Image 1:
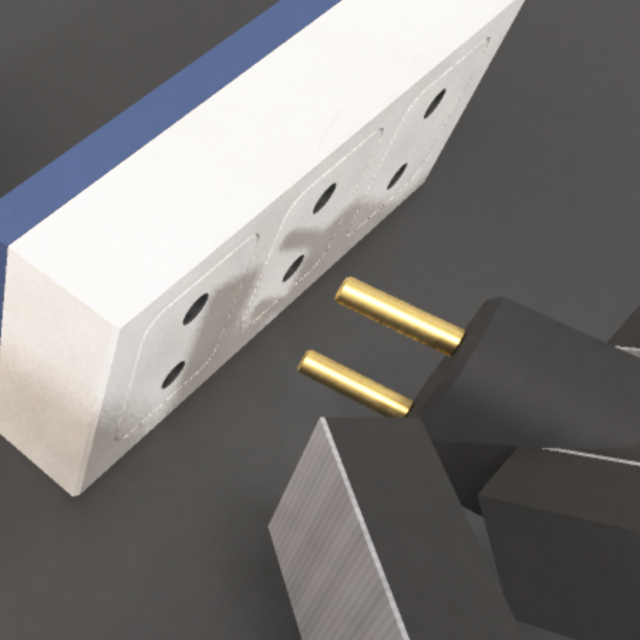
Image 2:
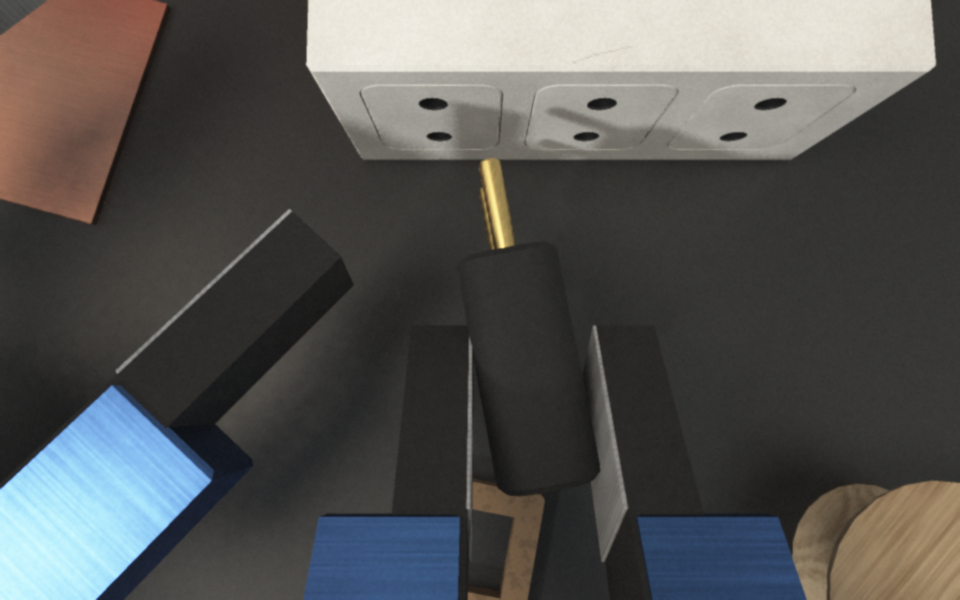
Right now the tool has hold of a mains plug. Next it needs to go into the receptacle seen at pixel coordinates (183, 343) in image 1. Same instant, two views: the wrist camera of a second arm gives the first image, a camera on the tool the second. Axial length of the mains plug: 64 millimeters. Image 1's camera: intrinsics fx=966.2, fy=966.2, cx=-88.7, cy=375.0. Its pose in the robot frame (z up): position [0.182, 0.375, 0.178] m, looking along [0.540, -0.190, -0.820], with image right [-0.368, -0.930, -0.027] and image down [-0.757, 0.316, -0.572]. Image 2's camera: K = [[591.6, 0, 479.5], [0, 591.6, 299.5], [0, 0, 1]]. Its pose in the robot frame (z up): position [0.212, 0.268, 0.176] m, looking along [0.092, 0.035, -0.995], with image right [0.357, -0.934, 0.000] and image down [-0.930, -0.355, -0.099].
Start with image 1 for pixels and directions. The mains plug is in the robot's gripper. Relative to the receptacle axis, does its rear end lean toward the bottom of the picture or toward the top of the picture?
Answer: Up
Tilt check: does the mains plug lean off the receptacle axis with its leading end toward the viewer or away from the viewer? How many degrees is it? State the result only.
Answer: Toward, 7°
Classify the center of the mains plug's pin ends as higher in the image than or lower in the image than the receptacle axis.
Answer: Higher
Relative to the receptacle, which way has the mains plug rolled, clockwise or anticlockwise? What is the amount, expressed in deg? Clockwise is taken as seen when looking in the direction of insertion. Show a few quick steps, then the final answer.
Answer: Across its leading end, its midline runs from [314, 333] to [325, 317]
Matched to the receptacle, that would run from [314, 333] to [325, 317]
So it's rolled about 0°
So: 0°
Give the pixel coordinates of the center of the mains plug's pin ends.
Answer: [320, 325]
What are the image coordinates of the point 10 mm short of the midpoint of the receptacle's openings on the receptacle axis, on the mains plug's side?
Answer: [231, 378]
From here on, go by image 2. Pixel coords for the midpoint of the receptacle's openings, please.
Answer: [436, 121]
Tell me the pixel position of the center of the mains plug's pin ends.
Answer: [488, 175]
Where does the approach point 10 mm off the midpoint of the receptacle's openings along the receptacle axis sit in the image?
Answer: [436, 163]
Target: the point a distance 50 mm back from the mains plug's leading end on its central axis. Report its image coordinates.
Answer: [531, 405]
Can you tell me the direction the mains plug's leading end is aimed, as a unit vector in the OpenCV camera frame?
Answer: [-0.18, -0.98, 0.09]
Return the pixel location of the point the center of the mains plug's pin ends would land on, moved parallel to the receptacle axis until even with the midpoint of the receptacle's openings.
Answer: [487, 104]
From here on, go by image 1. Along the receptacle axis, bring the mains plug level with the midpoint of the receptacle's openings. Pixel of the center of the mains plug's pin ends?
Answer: [239, 271]
